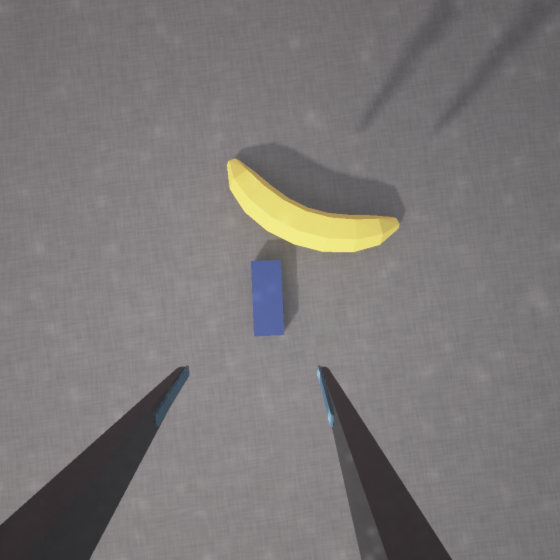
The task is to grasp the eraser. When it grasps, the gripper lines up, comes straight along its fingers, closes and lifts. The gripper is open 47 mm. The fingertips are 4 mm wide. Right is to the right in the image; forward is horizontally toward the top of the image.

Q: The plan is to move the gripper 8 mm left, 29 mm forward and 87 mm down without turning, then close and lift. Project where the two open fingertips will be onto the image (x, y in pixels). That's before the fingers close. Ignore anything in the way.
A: (222, 290) and (287, 290)

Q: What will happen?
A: It's held firmly, and lifts cleanly.
